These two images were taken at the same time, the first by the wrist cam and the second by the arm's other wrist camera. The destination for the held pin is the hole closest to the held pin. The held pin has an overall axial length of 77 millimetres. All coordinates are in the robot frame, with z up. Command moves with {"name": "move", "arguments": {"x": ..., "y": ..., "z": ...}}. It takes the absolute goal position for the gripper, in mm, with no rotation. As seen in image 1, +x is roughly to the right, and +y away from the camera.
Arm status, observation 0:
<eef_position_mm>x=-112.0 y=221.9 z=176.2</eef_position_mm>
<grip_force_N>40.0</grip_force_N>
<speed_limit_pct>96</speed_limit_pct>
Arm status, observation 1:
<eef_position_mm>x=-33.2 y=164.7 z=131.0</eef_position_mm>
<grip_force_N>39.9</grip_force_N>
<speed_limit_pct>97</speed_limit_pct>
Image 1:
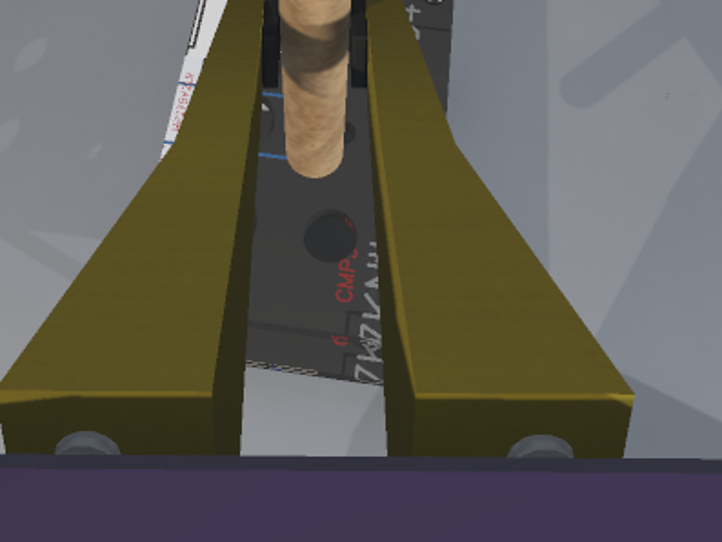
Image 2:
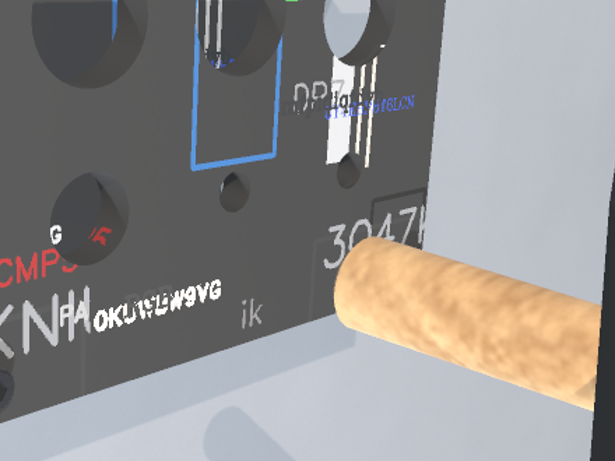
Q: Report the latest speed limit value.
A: 97%

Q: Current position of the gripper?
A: x=-33.2 y=164.7 z=131.0

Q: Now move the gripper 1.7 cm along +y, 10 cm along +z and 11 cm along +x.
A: {"name": "move", "arguments": {"x": 76.8, "y": 181.7, "z": 231.0}}

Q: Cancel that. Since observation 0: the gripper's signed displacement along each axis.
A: x=78.8 y=-57.2 z=-45.2
